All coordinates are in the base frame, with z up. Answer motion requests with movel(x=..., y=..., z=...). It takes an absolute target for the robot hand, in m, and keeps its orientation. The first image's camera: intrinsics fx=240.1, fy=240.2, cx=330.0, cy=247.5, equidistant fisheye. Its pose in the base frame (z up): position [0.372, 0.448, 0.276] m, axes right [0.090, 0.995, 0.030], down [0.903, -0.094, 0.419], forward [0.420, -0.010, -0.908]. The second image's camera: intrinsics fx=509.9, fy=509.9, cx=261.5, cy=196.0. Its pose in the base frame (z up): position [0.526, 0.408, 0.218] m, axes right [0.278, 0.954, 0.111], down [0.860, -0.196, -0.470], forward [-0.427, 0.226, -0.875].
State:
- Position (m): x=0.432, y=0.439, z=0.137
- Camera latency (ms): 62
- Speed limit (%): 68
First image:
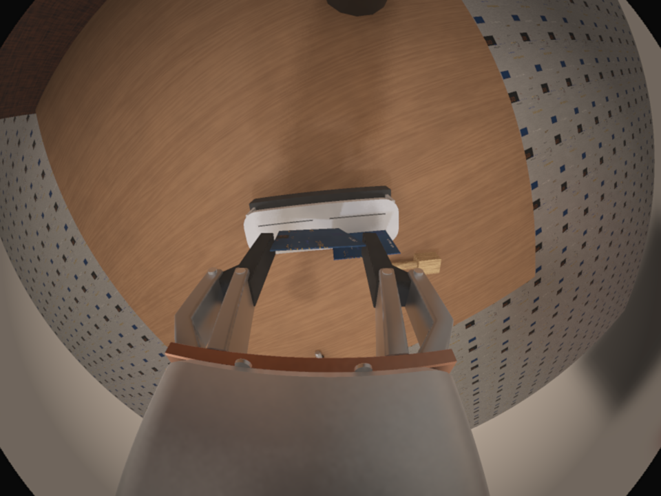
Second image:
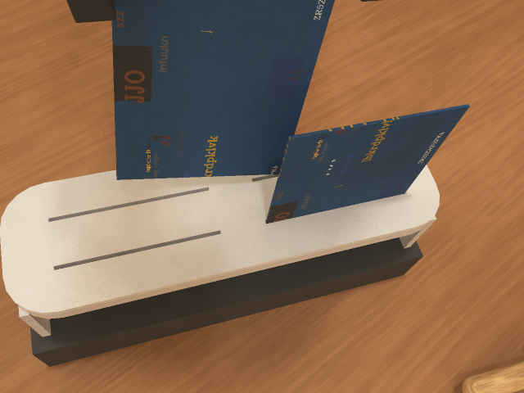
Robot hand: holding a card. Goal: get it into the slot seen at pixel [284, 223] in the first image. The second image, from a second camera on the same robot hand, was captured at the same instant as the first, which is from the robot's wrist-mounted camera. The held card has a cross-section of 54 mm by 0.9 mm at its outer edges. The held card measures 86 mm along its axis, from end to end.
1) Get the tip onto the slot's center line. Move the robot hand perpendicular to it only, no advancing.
movel(x=0.428, y=0.415, z=0.137)
